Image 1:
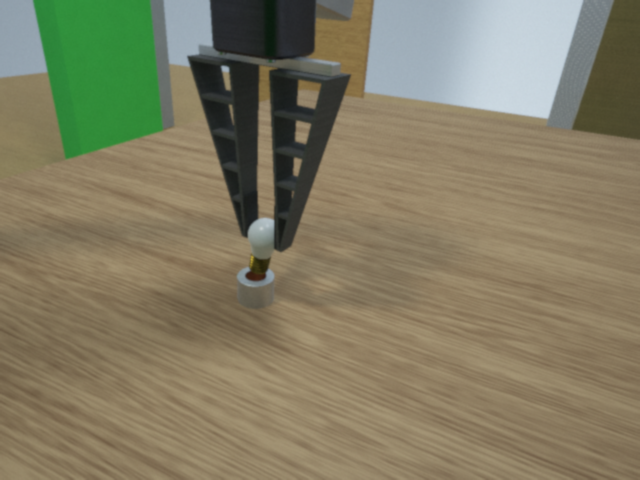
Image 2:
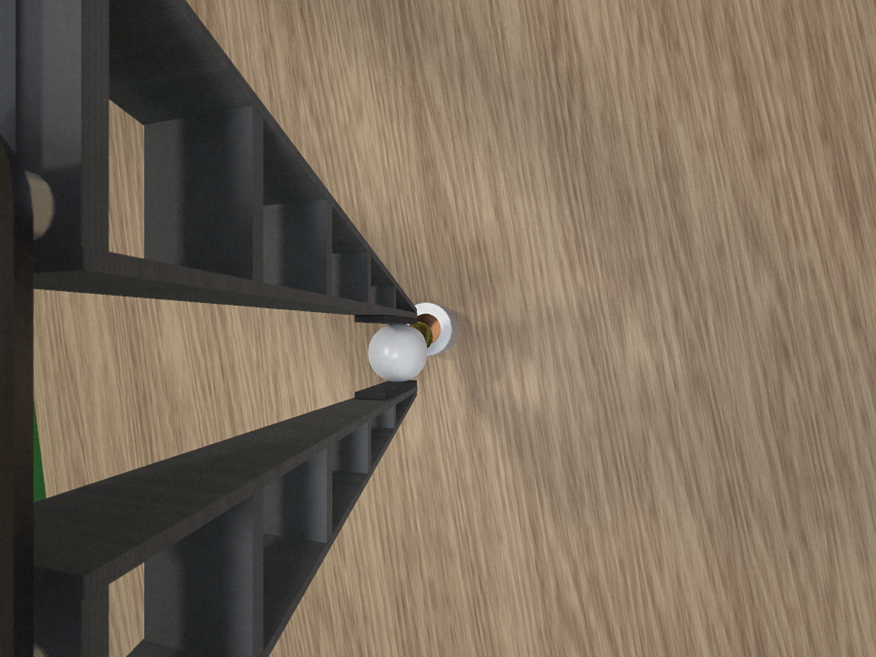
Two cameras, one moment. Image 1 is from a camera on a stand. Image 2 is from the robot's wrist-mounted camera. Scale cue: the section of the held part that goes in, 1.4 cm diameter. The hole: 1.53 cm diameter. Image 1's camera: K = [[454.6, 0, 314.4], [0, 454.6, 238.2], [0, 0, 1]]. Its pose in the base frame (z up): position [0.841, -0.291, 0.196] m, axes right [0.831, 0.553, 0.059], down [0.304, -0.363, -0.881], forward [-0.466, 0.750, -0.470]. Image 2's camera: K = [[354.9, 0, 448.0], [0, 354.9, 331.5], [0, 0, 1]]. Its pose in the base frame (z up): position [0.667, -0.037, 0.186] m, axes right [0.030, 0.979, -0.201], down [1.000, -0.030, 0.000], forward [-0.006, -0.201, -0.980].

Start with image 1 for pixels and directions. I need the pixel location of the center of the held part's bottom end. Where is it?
[258, 268]
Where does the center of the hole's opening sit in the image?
[255, 275]
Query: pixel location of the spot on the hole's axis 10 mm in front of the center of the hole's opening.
[255, 263]
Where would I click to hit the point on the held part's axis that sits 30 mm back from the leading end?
[265, 233]
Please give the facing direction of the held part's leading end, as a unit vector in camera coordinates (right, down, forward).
[-0.23, 0.79, 0.57]
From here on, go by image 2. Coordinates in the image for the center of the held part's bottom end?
[419, 336]
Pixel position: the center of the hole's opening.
[425, 329]
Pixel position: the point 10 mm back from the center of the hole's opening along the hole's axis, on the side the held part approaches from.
[419, 329]
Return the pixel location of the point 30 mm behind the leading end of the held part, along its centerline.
[397, 353]
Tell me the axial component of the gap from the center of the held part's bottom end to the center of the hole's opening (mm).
7.9 mm
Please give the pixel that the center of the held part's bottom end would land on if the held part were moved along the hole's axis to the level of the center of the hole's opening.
[423, 335]
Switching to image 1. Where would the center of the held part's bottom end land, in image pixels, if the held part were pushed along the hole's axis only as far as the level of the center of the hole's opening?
[258, 277]
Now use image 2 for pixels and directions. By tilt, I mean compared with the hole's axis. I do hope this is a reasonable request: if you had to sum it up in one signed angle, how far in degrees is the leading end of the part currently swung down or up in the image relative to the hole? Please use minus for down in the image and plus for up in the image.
+12°
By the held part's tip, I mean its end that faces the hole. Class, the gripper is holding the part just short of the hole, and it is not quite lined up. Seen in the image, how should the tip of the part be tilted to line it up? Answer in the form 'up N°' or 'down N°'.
down 12°
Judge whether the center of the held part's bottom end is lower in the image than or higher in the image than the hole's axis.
Lower
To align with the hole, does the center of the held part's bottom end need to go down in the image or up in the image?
Up
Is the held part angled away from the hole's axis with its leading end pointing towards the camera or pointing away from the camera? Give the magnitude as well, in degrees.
Towards, 1°
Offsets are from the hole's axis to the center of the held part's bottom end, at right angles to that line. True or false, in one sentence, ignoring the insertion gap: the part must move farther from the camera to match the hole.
False, it must not move farther from the camera.
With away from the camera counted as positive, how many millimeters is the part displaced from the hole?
0.9 mm
